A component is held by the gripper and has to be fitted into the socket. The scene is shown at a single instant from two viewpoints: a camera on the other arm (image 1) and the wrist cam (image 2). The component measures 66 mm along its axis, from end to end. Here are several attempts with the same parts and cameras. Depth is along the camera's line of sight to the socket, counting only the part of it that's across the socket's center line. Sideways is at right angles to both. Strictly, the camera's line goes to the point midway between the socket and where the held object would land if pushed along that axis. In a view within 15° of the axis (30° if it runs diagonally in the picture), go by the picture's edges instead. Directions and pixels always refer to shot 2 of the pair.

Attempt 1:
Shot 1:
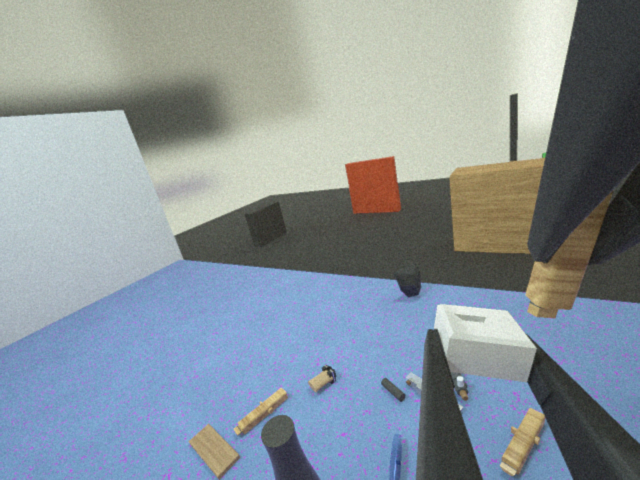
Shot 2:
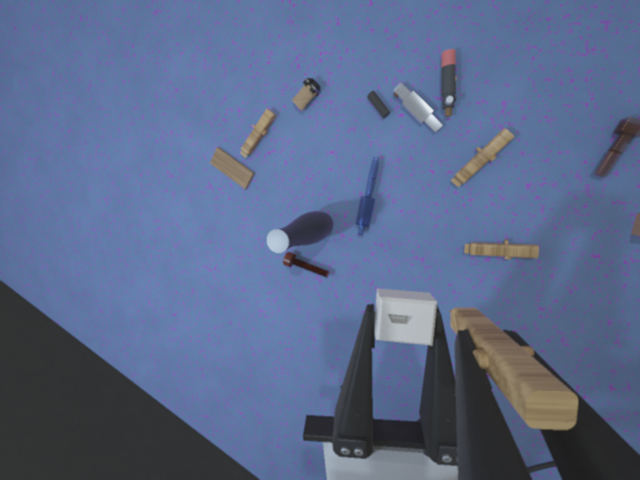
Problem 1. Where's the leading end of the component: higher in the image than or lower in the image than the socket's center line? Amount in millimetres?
Higher, 4.7 mm
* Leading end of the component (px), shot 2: (459, 313)

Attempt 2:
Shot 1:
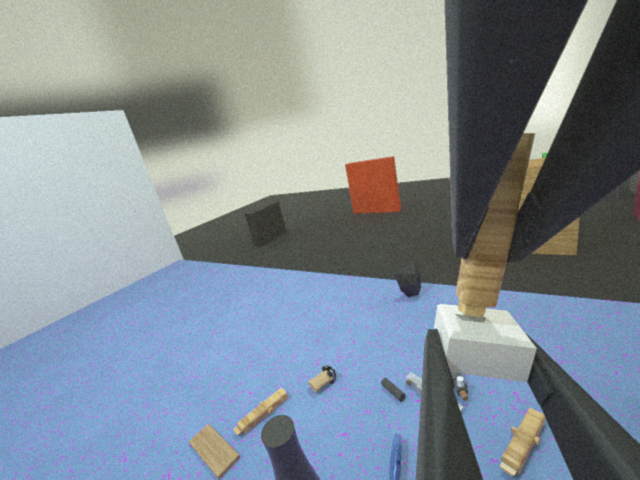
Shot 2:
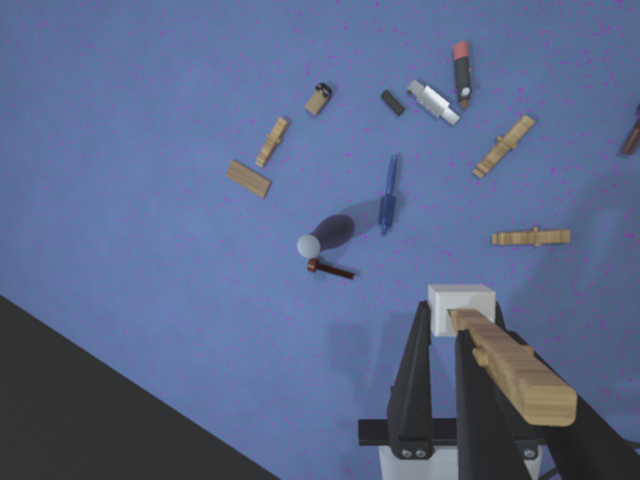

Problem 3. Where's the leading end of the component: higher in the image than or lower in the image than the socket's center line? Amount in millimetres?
0.0 mm
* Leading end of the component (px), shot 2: (460, 314)

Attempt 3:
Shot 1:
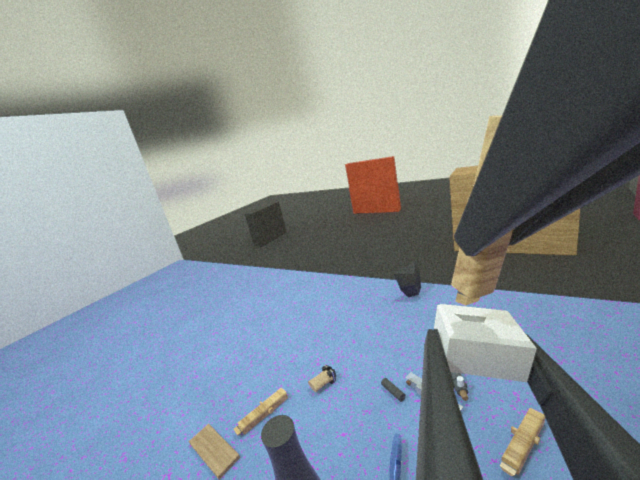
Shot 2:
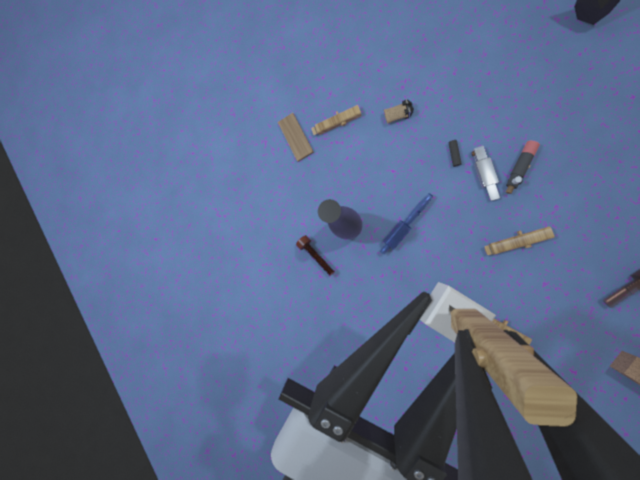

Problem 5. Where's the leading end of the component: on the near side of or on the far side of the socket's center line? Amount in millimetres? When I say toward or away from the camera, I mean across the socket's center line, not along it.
Near side, 2.0 mm
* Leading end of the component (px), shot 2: (460, 314)

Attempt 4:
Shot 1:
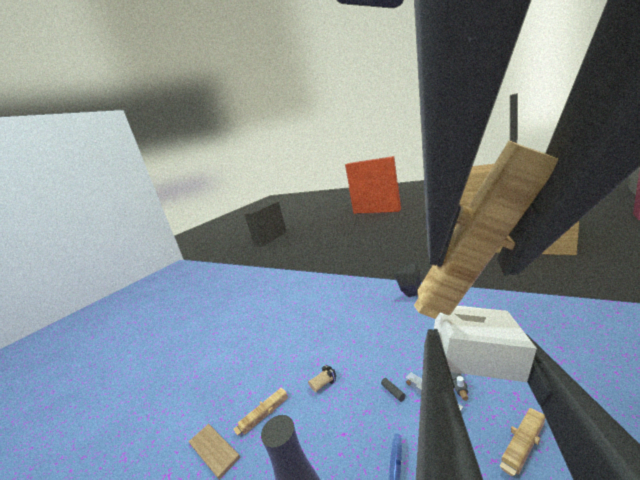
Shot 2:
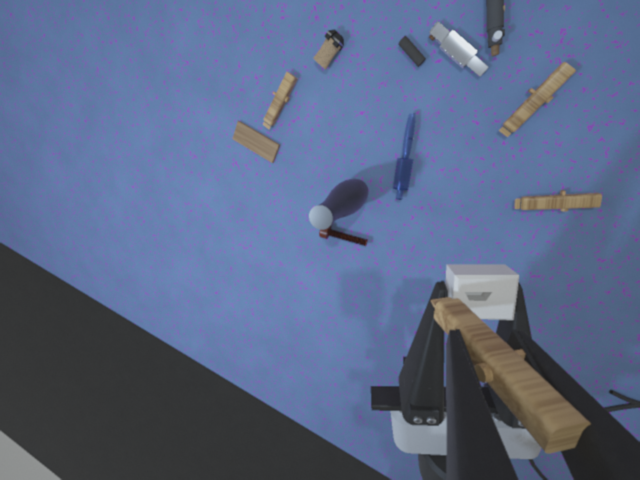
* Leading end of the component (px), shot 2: (439, 301)

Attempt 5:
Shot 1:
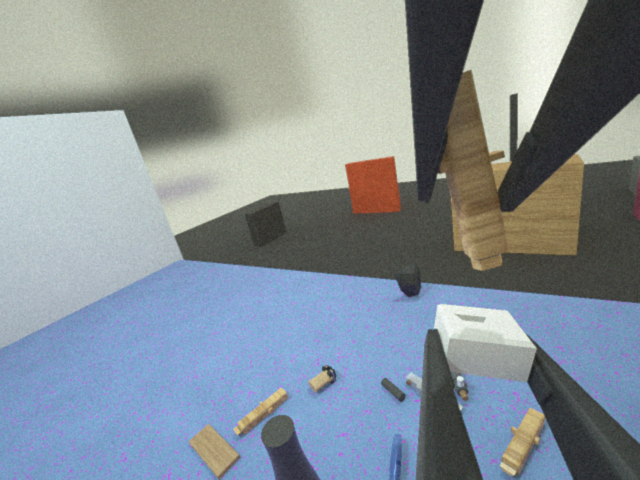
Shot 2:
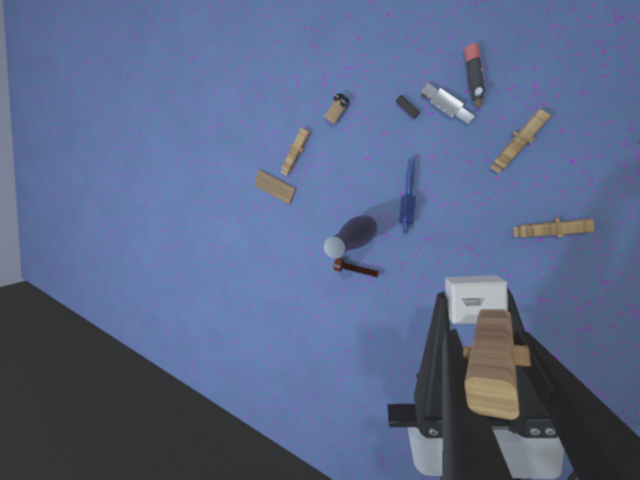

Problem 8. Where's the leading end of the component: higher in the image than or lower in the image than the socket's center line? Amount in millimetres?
Higher, 0.9 mm
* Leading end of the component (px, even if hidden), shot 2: (494, 315)

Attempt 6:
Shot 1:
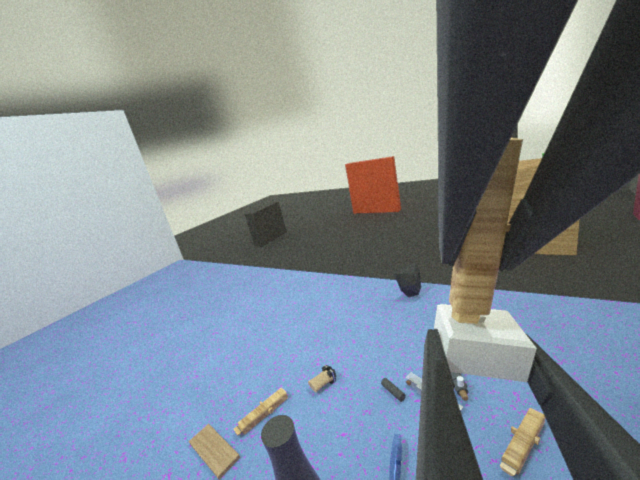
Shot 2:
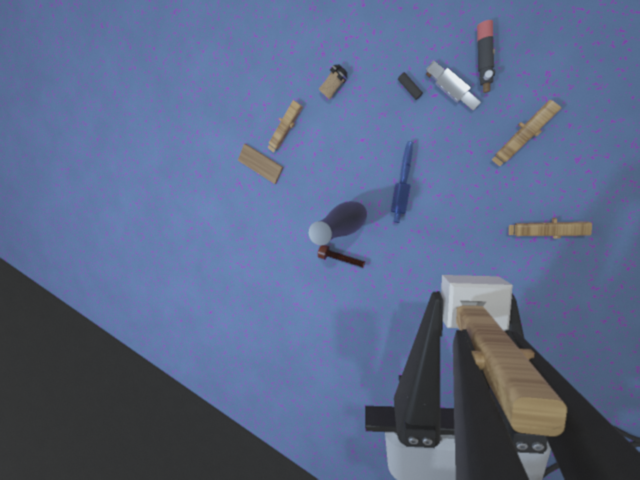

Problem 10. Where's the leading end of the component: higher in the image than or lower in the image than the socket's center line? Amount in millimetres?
Lower, 2.8 mm
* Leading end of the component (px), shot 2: (466, 310)
